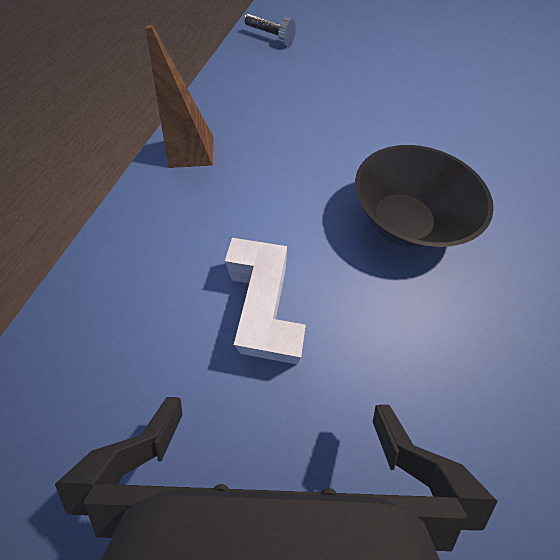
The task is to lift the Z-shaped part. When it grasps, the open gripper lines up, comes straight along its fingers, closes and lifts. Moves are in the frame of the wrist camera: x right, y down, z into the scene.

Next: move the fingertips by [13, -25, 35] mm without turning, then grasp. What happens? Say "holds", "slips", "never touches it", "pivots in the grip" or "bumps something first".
holds

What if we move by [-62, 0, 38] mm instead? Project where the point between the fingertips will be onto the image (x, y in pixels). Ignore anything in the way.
[184, 380]
